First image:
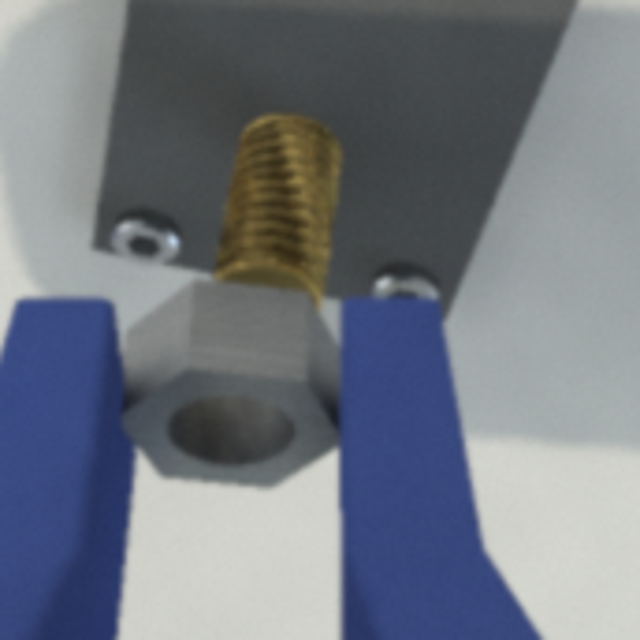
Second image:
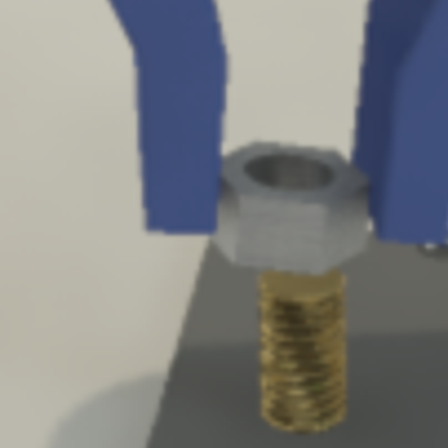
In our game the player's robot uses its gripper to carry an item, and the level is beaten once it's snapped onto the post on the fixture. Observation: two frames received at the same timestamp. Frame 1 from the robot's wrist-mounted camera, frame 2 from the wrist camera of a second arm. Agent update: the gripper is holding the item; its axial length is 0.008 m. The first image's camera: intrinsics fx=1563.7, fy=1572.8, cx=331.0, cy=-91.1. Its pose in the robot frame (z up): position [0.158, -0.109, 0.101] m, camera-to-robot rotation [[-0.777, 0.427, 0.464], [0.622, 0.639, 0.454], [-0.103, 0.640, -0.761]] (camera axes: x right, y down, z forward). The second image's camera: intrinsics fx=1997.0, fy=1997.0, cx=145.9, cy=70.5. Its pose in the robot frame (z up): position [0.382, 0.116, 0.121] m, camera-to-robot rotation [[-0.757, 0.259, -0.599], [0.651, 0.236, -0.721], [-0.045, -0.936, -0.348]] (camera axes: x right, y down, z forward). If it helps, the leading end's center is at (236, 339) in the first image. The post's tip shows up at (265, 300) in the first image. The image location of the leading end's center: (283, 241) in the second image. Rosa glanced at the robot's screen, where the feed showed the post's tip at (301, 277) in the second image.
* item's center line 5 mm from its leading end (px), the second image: (287, 200)
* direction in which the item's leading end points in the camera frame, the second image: [-0.06, 0.93, 0.35]
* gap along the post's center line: 4.4 mm
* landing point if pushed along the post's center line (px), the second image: (284, 276)
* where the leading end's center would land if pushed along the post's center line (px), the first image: (243, 296)

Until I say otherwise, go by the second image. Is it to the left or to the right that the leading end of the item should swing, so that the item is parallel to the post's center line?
right

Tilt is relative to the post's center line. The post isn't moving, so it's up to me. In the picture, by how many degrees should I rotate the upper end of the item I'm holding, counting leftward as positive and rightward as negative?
6°
